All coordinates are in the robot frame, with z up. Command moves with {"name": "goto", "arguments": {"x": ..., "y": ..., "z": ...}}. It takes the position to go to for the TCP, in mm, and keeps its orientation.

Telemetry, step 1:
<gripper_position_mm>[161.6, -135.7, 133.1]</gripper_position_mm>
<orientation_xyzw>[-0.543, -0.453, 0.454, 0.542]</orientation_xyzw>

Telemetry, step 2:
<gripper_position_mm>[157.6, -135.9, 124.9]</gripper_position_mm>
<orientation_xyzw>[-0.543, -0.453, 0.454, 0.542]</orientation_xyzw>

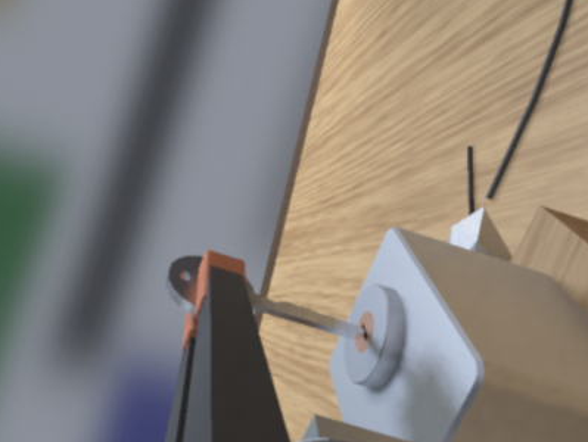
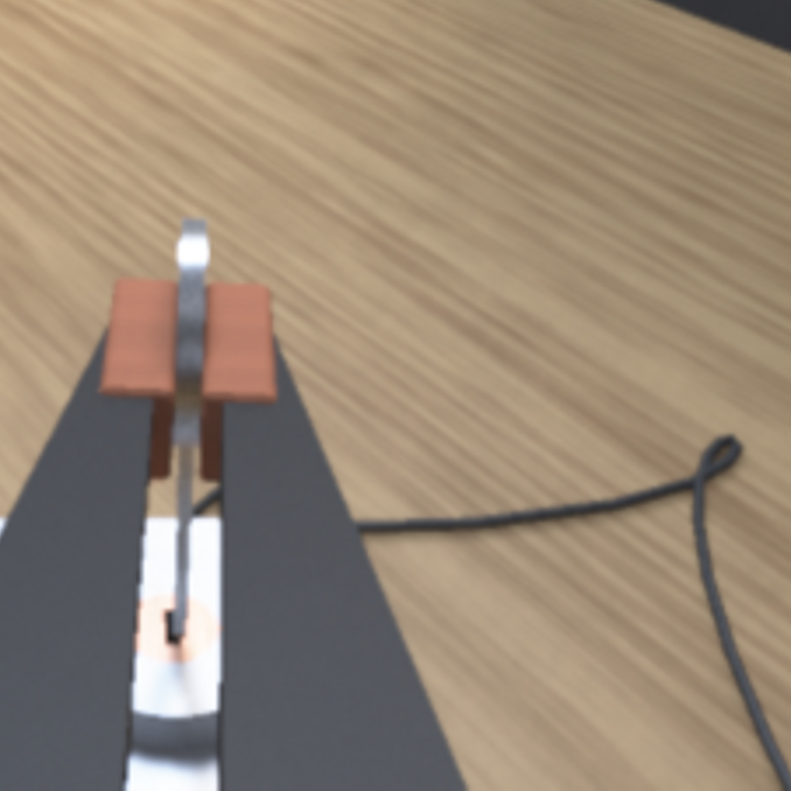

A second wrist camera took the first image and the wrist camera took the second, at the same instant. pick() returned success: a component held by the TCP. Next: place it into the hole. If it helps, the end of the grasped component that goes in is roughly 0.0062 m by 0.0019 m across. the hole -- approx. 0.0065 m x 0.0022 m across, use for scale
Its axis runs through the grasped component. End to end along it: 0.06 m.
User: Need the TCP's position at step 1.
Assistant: [161.6, -135.7, 133.1]
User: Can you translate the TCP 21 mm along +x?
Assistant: {"name": "goto", "arguments": {"x": 178.6, "y": -135.9, "z": 124.9}}
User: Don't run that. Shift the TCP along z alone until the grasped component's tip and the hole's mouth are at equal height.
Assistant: {"name": "goto", "arguments": {"x": 157.6, "y": -135.9, "z": 123.4}}
